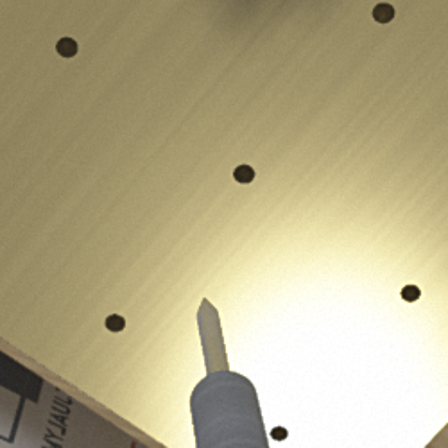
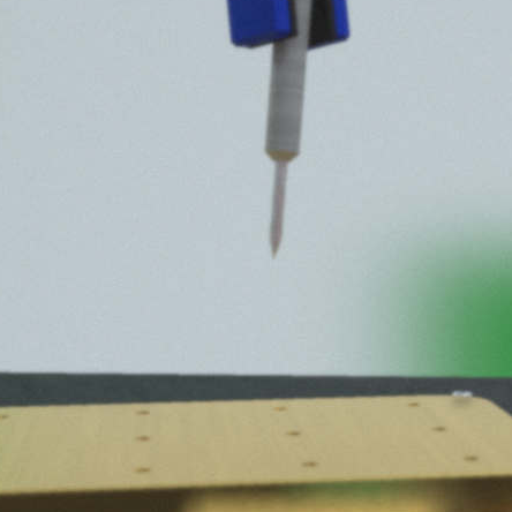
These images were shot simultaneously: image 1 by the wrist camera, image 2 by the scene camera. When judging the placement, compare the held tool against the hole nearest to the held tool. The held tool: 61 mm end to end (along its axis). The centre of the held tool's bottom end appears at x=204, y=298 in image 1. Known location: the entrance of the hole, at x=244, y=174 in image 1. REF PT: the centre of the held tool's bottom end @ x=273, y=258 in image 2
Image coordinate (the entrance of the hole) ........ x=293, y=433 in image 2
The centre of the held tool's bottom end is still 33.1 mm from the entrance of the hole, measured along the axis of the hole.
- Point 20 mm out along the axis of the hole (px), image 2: x=292, y=327
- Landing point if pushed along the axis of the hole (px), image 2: x=275, y=435
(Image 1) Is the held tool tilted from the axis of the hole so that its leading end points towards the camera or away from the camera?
Away
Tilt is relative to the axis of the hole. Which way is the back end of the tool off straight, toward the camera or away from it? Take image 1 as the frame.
Toward the camera, by 2°.
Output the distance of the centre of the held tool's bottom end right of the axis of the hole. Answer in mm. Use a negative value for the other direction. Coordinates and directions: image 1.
-3.6
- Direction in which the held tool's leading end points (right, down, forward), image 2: [-0.07, 1.00, -0.04]
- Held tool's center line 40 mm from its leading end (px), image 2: x=290, y=43
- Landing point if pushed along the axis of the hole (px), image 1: x=216, y=165
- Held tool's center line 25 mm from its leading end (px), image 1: x=230, y=434
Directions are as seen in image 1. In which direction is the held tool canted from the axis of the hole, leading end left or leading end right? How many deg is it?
Left, 8°
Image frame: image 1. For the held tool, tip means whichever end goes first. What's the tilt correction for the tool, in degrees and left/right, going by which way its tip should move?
8° right
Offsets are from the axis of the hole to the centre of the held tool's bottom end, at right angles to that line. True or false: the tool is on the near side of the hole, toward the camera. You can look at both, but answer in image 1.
True
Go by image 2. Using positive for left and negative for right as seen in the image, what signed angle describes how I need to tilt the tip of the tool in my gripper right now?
-5°
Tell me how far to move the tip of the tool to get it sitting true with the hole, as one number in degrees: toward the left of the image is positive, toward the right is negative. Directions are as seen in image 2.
-5°
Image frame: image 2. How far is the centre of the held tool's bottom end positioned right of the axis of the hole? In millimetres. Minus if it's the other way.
-3.4
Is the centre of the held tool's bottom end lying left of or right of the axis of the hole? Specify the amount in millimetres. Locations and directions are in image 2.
Left, 3.4 mm
